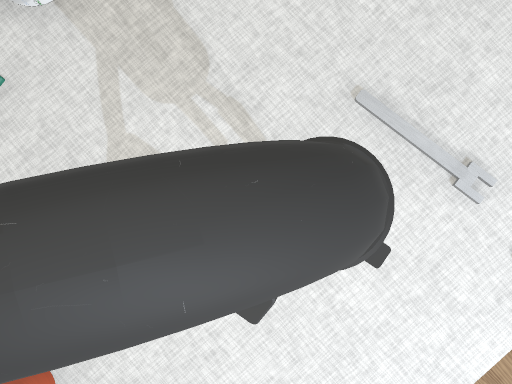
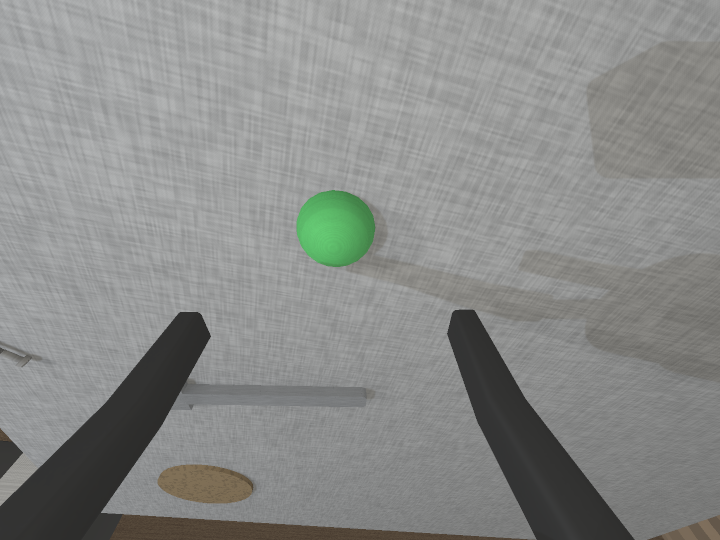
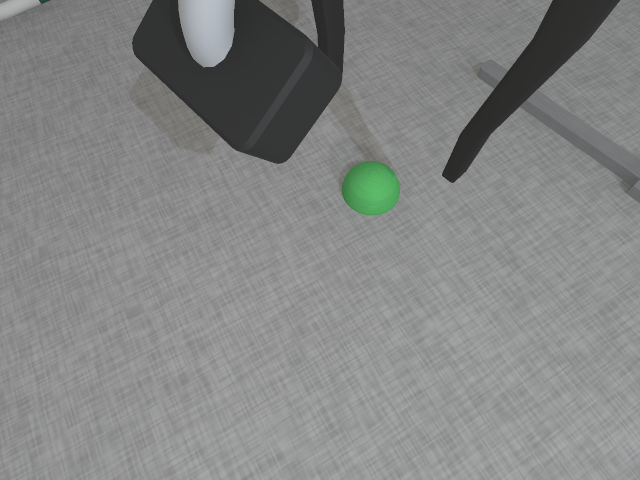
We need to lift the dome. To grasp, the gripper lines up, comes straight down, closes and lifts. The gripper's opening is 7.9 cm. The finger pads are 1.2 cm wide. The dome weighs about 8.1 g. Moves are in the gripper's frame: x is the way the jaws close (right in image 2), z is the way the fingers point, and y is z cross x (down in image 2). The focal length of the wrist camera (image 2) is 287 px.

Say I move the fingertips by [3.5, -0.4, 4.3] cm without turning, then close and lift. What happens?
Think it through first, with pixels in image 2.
Open fingertips: [325, 245] and [504, 244]
Their height above the table: 1.5 cm
Way in: a finger hits the dome at [324, 247].
Answer: A finger hits the dome on the way in.
